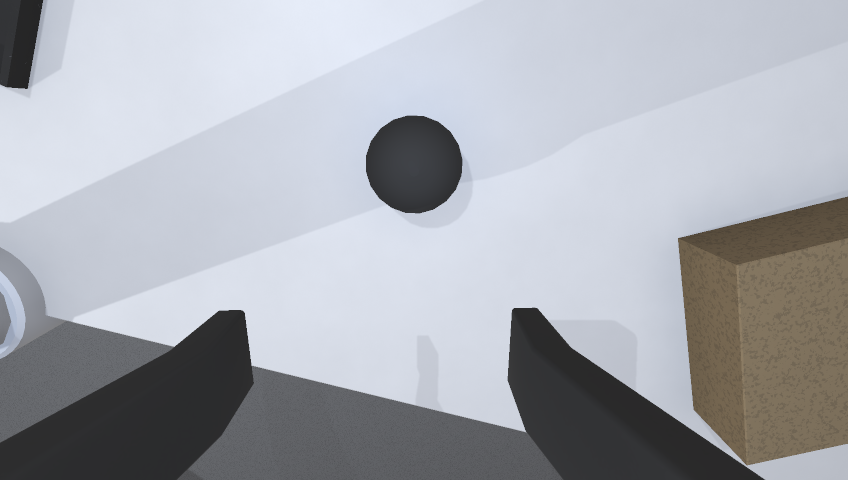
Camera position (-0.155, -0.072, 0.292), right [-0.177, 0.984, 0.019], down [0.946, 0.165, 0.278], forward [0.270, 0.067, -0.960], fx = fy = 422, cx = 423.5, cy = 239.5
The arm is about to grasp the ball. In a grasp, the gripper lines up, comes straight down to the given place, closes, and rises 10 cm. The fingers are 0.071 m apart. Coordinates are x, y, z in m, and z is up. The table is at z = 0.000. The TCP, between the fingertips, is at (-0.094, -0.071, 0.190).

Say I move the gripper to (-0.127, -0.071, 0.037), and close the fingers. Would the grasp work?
Yes

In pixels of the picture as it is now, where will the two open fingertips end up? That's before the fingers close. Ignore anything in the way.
(348, 166) and (467, 166)
